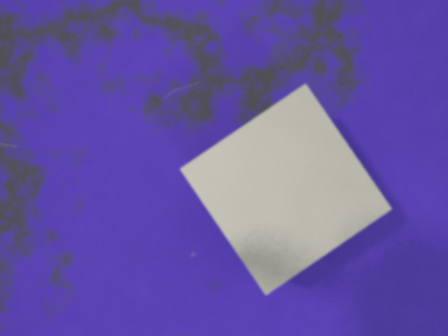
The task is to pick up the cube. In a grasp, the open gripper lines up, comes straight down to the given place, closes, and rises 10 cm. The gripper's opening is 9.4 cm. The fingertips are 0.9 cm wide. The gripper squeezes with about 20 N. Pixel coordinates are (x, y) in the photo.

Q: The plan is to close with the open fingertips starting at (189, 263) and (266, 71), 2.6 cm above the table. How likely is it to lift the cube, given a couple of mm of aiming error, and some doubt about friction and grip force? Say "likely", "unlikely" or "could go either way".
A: unlikely
